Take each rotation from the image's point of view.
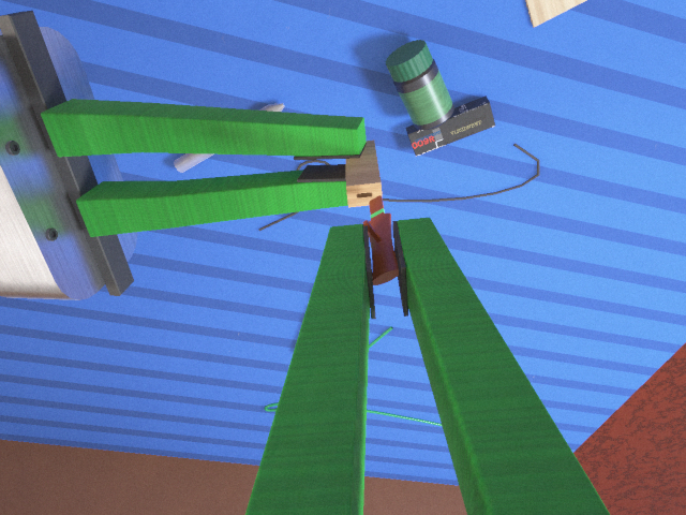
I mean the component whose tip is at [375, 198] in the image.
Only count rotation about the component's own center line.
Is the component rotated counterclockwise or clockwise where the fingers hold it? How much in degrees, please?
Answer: counterclockwise, 27°
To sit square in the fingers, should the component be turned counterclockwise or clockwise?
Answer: clockwise
